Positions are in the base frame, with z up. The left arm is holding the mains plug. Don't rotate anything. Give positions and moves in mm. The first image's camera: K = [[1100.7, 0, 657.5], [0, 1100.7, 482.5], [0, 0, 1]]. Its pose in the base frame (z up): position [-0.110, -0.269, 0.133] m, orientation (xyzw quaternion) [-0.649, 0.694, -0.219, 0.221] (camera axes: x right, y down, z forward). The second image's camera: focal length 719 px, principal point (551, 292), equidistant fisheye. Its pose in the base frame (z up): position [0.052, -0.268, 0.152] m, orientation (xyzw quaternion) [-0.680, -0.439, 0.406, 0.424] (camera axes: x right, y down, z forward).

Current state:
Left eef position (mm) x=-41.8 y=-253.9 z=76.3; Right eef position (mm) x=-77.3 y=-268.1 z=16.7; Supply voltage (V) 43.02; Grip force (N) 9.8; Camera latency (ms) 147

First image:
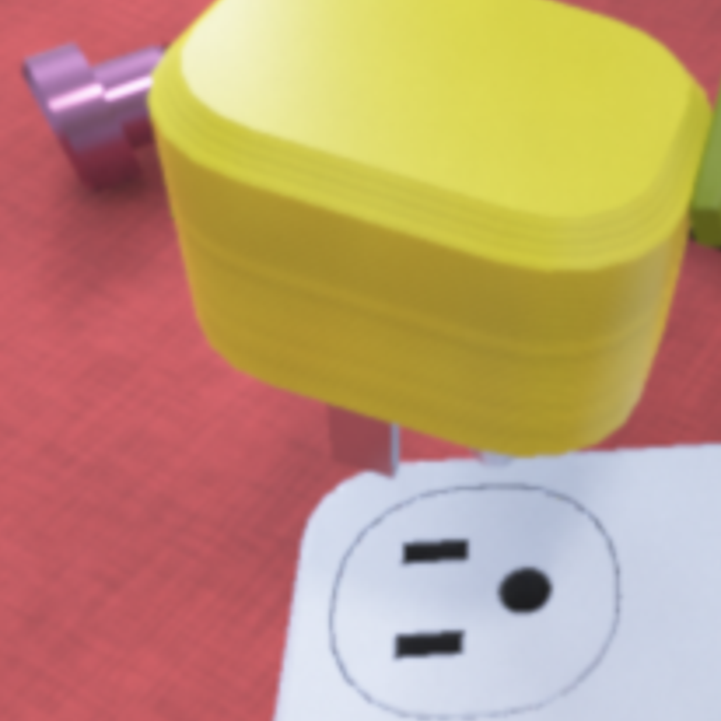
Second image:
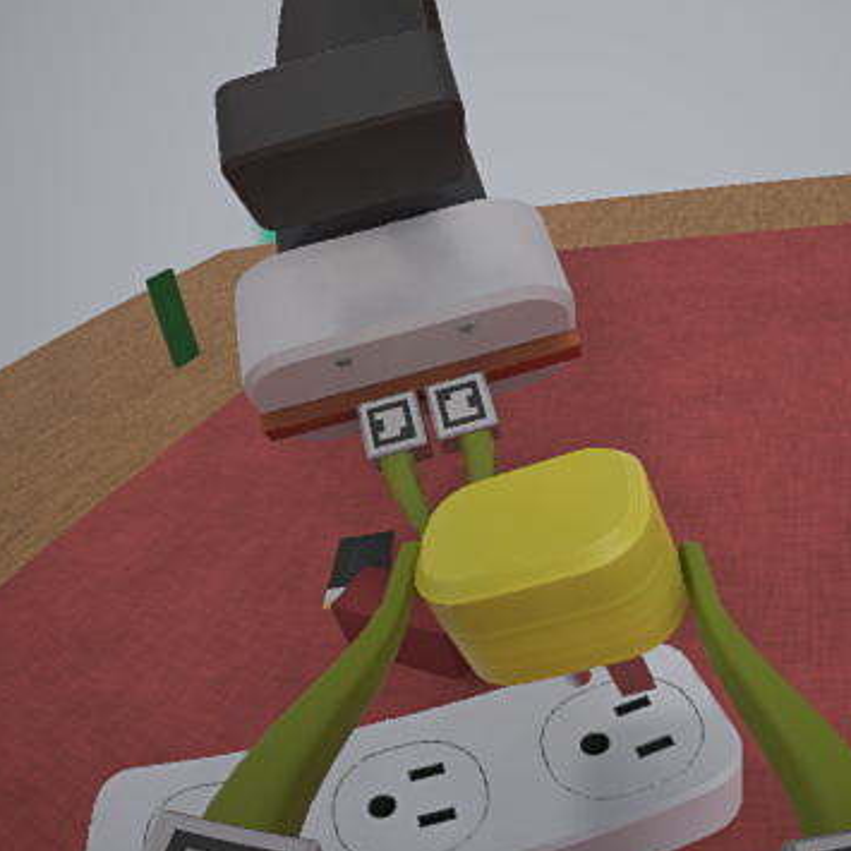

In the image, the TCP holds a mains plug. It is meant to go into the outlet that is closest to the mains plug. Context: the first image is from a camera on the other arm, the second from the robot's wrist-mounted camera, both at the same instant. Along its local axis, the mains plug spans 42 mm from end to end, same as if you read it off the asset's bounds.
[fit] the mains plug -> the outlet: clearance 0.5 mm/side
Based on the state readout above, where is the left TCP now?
x=-41.8 y=-253.9 z=76.3
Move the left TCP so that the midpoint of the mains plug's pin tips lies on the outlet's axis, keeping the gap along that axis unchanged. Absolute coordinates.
x=-45.4 y=-253.8 z=76.3
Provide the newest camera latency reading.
147 ms
